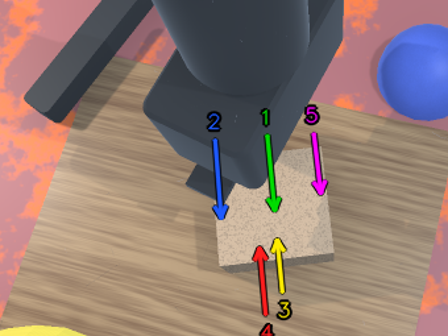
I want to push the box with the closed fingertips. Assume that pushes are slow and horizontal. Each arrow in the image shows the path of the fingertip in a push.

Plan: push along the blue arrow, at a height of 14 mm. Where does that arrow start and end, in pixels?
From (215, 140) to (221, 217)

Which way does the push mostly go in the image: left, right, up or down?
down

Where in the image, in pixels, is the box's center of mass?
(274, 211)

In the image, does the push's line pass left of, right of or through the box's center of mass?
Left of it

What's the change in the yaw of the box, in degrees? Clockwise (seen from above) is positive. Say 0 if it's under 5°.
-41
